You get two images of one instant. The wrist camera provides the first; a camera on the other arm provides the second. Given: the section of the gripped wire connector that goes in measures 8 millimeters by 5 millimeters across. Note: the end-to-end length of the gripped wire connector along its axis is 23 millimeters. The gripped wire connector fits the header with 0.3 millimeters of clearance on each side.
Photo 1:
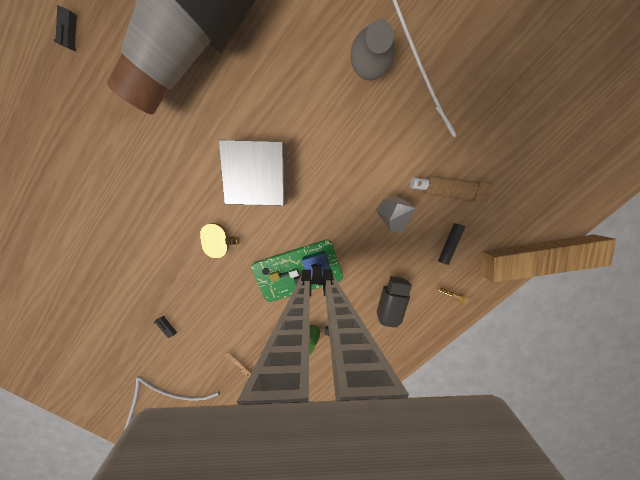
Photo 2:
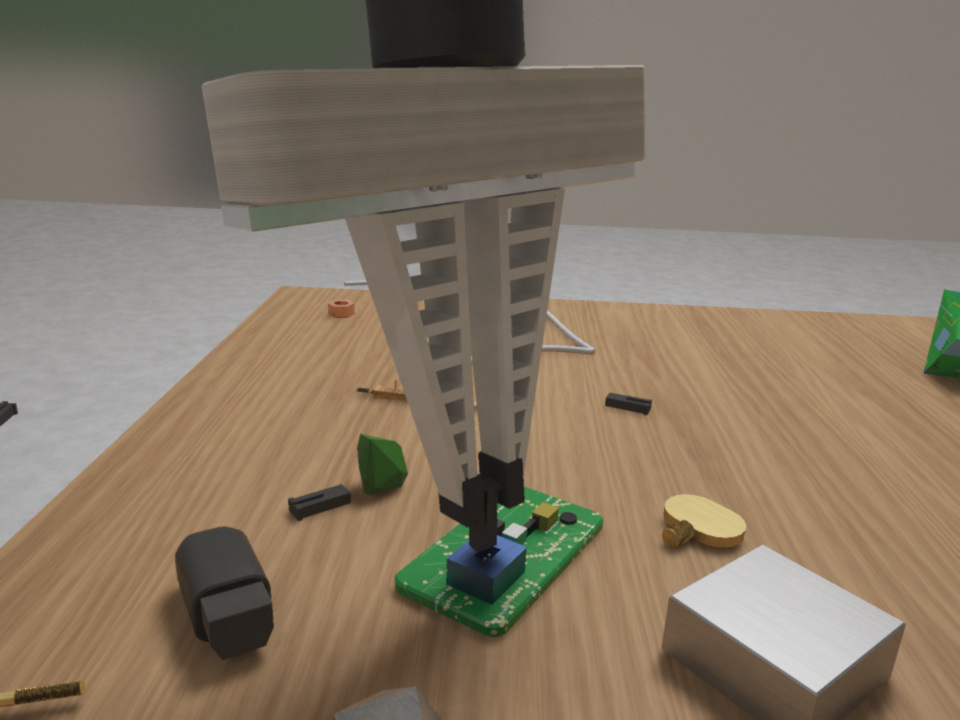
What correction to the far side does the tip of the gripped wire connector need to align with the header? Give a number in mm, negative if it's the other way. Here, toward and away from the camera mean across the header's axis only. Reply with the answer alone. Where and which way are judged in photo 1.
-2
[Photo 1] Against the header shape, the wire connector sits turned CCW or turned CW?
CW
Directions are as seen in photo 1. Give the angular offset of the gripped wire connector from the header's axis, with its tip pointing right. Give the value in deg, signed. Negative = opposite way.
-1
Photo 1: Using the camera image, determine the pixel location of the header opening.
[316, 266]
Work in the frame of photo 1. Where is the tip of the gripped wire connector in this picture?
[317, 268]
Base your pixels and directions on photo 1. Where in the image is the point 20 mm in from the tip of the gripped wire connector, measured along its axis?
[317, 279]
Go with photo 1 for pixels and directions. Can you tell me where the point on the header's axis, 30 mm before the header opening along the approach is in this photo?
[315, 281]
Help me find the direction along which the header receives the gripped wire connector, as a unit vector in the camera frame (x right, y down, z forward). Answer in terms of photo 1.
[0.00, -0.28, 0.96]
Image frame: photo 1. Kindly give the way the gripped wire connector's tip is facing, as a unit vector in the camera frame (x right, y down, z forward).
[-0.02, -0.30, 0.95]
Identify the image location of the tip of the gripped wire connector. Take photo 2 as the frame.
[482, 545]
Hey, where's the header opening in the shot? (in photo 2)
[487, 552]
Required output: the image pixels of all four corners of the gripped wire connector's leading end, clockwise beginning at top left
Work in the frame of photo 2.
[468, 546], [488, 538], [497, 545], [477, 553]
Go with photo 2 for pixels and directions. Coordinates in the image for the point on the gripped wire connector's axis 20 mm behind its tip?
[483, 493]
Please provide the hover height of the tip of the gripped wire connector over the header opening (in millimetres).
2 mm
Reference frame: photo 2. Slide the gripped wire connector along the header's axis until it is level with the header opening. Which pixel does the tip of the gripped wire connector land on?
[482, 550]
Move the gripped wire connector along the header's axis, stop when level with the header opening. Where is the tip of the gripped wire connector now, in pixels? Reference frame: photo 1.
[317, 268]
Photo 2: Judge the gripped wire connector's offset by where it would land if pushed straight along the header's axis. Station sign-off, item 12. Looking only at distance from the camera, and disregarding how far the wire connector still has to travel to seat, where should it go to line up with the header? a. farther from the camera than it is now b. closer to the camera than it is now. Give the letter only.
b
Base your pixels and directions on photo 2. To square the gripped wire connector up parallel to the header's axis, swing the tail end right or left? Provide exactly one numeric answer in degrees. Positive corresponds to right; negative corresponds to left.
2
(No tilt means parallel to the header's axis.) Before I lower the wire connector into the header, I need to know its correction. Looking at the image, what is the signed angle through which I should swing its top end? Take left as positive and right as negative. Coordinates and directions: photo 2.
-2°
